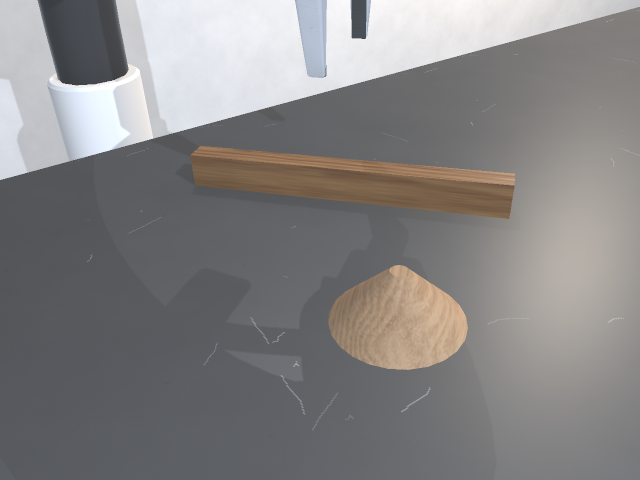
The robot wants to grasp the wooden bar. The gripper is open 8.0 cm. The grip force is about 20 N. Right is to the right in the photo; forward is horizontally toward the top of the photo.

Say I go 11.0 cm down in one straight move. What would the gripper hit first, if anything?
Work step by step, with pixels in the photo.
Path of the gripper's tip: (340, 55) to (342, 212)
Height above the table: 9.5 cm to -1.5 cm
After 9.5 cm, a finger hits the table at (316, 222).
Answer: The table
